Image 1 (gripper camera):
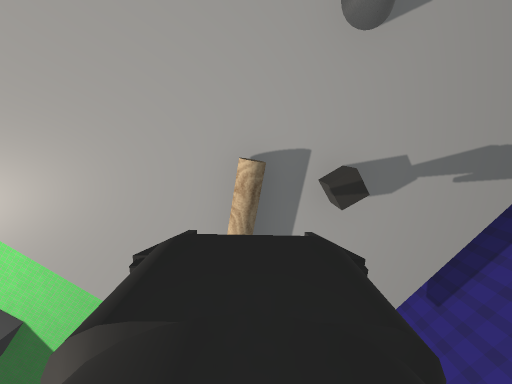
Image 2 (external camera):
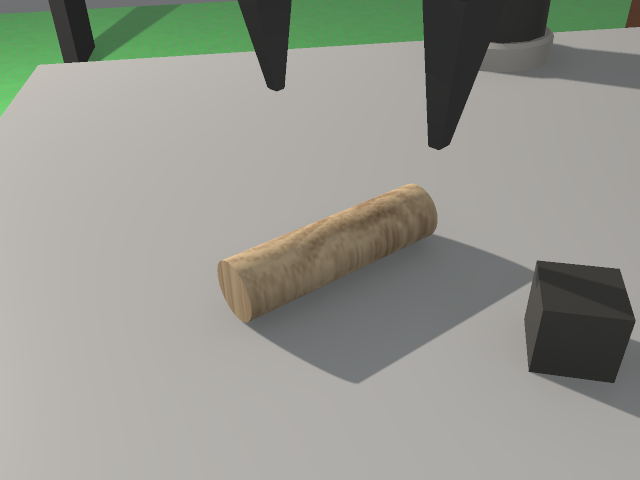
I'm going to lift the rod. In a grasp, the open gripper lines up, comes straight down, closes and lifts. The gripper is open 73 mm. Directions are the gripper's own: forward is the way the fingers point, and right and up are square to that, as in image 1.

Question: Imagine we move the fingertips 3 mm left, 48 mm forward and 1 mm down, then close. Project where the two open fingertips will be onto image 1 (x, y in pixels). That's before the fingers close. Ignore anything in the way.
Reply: [207, 211] and [287, 213]

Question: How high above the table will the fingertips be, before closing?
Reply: 25 mm

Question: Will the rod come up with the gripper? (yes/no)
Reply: no

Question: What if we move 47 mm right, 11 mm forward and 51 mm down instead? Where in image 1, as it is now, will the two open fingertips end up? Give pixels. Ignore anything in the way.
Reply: [262, 287] and [353, 288]

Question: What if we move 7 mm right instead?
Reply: [207, 232] and [314, 234]

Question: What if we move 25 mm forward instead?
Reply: [205, 219] and [296, 221]

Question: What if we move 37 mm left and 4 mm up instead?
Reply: [140, 225] and [250, 227]
